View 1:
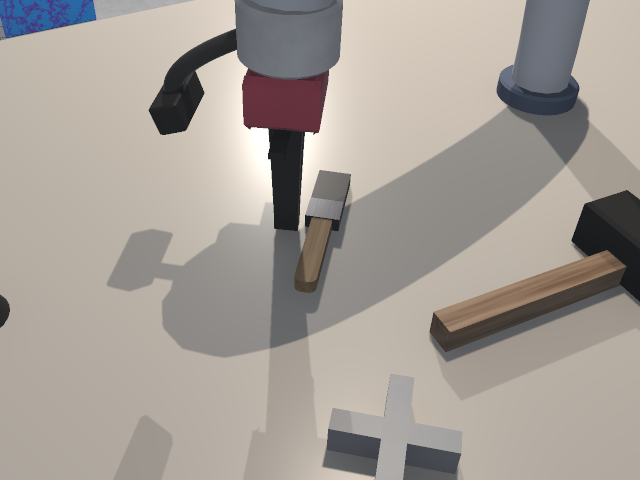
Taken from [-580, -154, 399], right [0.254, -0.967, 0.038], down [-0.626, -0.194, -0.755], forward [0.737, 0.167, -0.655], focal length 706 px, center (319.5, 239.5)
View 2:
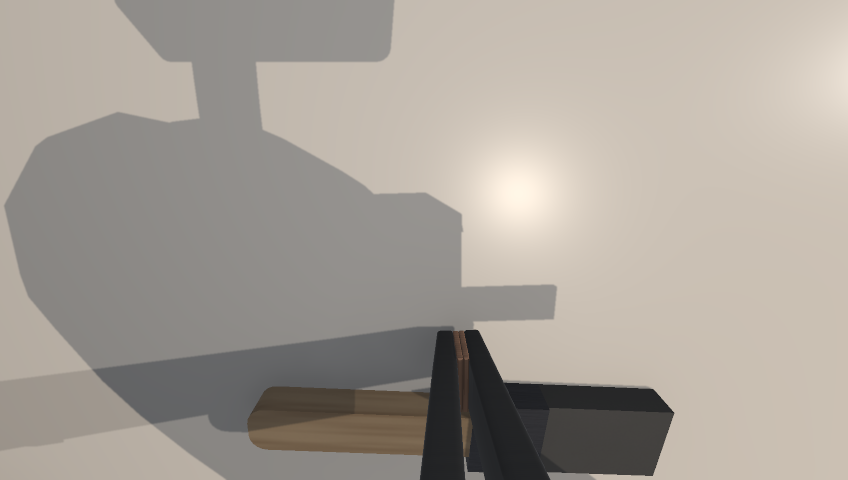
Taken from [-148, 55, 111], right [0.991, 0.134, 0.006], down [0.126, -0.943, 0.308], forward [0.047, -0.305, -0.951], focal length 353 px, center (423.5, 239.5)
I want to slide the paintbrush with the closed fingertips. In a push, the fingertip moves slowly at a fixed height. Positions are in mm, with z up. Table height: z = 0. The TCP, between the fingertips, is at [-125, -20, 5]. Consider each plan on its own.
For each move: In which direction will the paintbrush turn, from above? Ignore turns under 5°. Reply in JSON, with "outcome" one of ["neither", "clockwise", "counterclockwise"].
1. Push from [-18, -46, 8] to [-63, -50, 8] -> {"outcome": "neither"}
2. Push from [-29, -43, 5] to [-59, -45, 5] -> {"outcome": "neither"}
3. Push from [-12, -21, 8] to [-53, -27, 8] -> {"outcome": "neither"}
